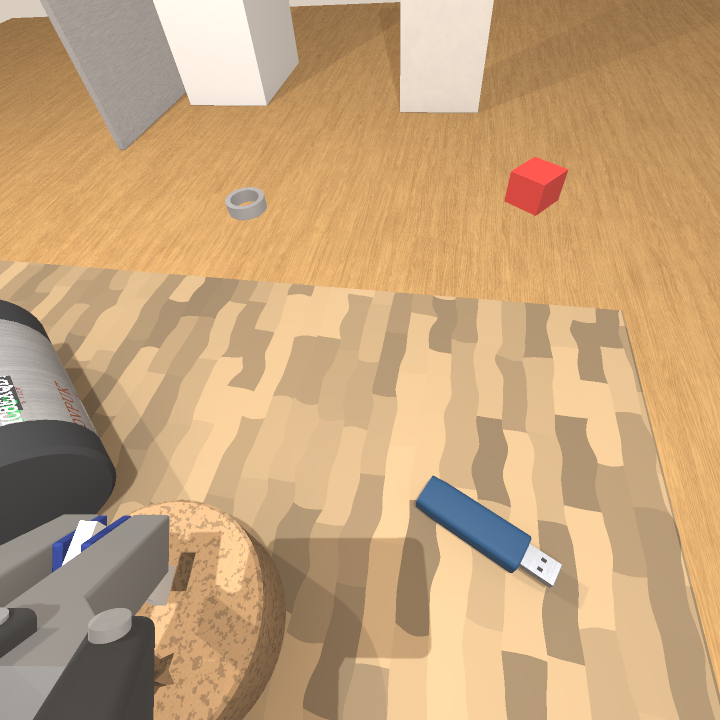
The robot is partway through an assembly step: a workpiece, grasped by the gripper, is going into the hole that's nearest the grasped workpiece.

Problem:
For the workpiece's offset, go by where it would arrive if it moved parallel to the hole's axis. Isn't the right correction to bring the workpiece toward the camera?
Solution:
No

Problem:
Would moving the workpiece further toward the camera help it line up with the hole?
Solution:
No

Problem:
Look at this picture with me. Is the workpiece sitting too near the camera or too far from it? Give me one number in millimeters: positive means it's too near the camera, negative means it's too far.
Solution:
+2 mm

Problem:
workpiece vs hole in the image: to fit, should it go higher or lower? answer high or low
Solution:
high

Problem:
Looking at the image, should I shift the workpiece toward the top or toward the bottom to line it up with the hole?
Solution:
Shift it toward the top of the image.

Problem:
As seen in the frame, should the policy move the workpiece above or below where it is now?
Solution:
Above

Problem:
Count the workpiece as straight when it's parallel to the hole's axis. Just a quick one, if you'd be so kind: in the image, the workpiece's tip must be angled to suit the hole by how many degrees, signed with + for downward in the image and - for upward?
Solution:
-2°

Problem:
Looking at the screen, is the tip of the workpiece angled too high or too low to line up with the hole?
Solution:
Too low

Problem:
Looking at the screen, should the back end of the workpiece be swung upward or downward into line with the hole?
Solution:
downward

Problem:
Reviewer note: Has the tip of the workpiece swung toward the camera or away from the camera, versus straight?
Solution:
The tip has swung 5° away from the camera.

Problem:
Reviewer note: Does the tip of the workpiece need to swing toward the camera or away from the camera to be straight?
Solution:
The tip needs to swing 5° toward the camera.

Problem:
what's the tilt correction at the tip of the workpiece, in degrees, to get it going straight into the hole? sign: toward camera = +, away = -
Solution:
+5°
